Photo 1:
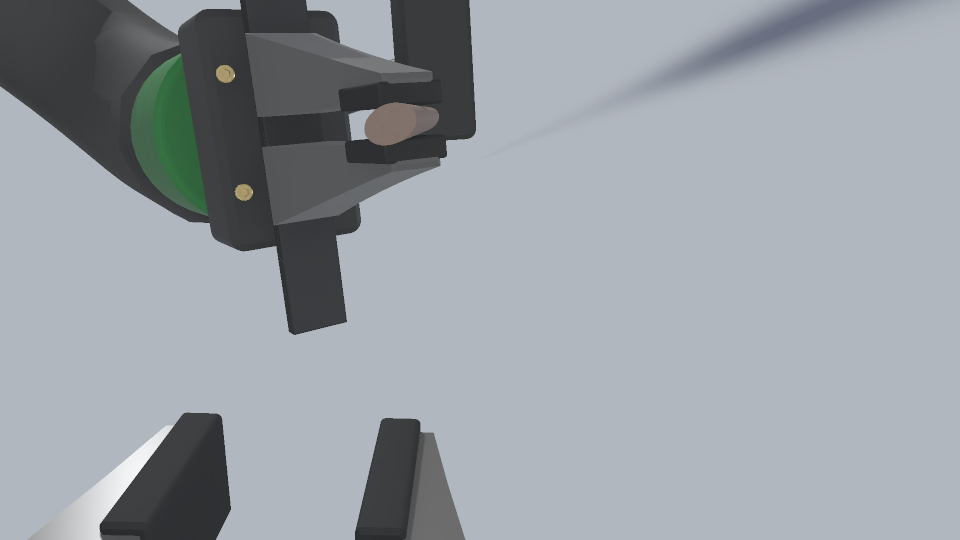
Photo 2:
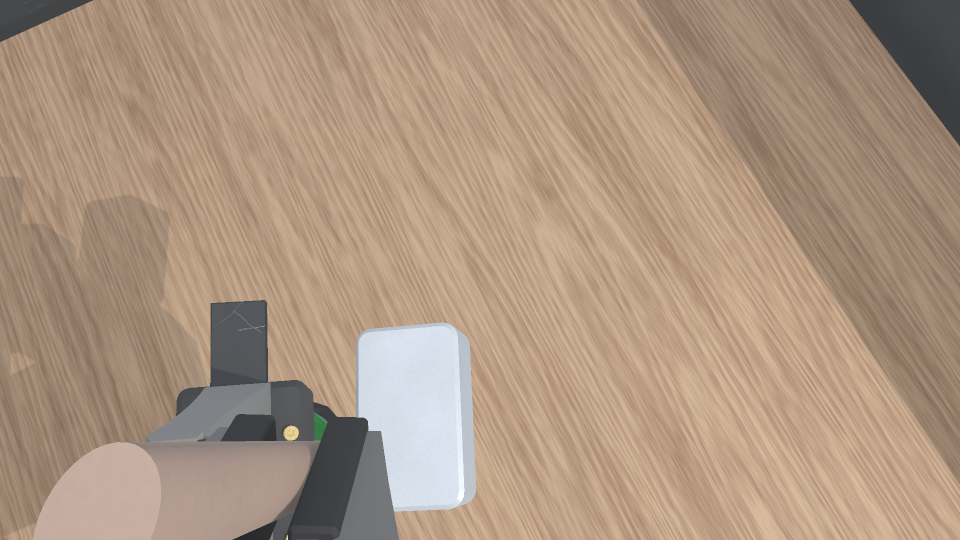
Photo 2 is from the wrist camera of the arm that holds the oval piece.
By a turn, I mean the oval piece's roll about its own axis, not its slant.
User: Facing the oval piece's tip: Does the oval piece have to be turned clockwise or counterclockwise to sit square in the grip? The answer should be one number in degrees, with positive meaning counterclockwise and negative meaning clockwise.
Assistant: -20
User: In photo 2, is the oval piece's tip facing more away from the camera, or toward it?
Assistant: Away
